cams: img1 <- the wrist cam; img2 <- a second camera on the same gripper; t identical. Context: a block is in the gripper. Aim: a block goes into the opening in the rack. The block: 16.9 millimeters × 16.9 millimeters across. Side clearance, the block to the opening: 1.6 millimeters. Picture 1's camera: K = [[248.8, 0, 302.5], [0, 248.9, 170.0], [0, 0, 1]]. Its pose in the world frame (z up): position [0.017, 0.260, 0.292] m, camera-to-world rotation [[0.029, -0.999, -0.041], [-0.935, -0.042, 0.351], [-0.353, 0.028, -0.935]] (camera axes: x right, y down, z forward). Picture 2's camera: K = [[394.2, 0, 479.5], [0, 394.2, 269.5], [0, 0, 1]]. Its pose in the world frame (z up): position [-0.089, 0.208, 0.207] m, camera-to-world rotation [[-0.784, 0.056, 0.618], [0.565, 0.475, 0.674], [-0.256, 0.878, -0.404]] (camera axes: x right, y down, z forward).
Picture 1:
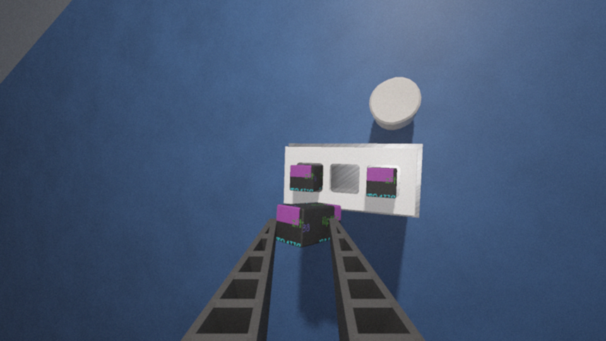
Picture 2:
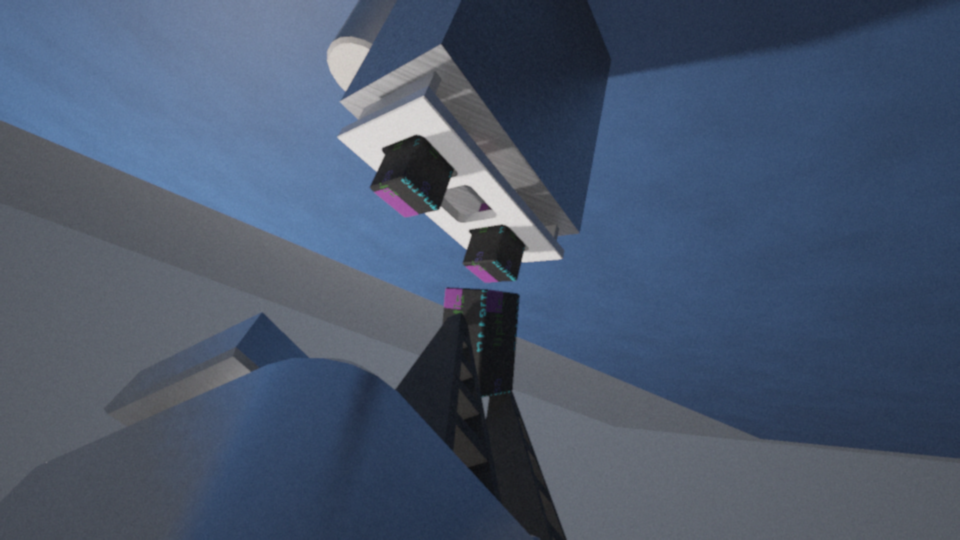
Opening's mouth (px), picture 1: (344, 179)
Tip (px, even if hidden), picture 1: (327, 219)
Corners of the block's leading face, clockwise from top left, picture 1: (316, 202), (340, 206), (339, 237), (315, 231)
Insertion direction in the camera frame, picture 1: [0.35, -0.03, 0.94]
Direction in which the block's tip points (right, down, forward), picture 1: [0.67, 0.06, 0.74]
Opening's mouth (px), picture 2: (463, 205)
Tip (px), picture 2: (483, 290)
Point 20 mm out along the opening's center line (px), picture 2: (448, 251)
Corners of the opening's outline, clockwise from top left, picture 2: (426, 193), (468, 183), (500, 217), (459, 223)
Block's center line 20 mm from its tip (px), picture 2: (477, 356)
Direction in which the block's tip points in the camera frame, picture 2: [0.08, -0.99, 0.09]
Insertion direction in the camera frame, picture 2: [0.26, -0.88, 0.40]
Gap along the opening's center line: 35.1 mm
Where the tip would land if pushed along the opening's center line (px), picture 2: (508, 198)
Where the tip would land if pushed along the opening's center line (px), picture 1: (341, 208)
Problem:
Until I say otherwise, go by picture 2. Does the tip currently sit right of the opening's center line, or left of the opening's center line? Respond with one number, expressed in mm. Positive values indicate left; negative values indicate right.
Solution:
-14.7
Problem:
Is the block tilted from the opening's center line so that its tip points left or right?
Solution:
Left
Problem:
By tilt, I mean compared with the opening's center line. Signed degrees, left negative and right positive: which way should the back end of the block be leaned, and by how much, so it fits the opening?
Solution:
-12.1°
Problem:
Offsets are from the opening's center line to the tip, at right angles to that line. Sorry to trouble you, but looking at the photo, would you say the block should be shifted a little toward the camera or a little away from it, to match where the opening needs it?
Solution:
away
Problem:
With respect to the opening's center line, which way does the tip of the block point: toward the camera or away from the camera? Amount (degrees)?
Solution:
Toward, 18.2°
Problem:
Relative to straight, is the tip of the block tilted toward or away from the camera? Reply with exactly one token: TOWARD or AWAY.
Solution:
TOWARD
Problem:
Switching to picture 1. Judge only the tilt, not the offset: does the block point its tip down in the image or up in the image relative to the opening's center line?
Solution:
Down
